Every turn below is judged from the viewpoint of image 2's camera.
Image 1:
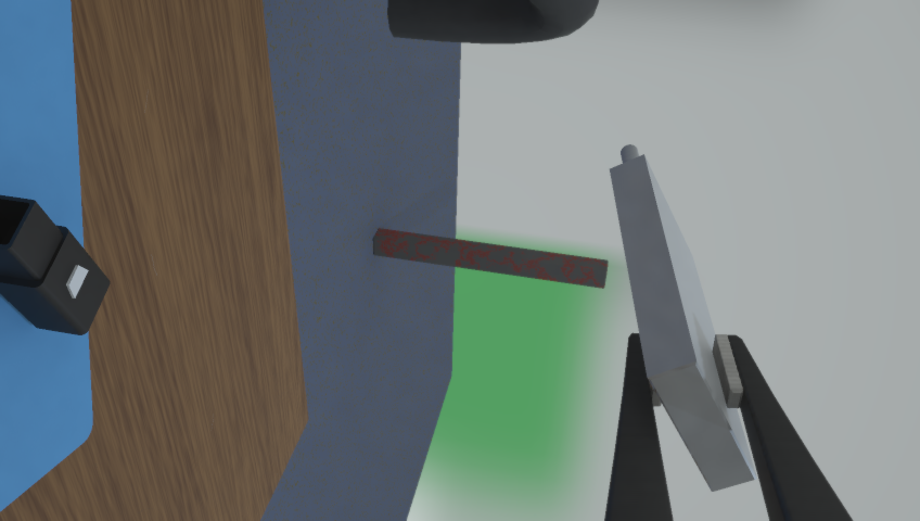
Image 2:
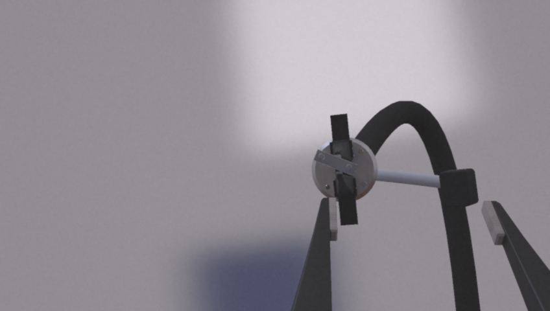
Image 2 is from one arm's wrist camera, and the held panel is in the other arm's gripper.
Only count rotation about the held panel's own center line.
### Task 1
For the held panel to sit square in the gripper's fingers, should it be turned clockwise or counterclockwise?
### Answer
Counterclockwise

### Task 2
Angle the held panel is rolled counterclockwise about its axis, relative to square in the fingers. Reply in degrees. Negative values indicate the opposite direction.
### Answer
-27
